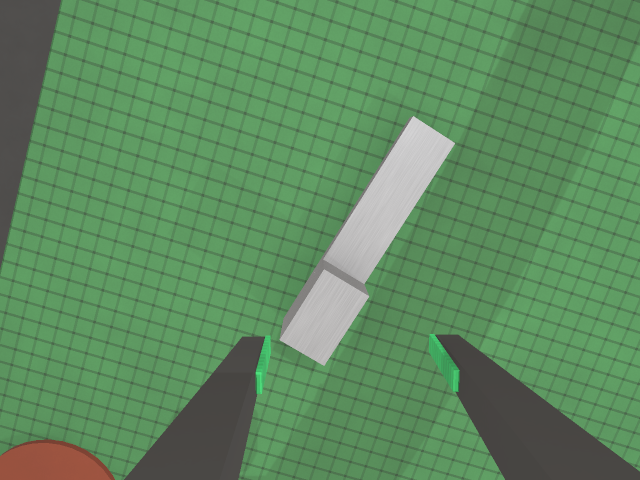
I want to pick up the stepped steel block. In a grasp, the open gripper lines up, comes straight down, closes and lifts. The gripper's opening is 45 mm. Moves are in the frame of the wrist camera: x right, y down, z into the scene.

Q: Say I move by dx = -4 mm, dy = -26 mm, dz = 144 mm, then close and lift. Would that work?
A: No.

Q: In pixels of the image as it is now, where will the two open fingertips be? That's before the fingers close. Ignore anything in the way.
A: (288, 247) and (366, 246)

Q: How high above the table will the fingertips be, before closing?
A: 22 mm
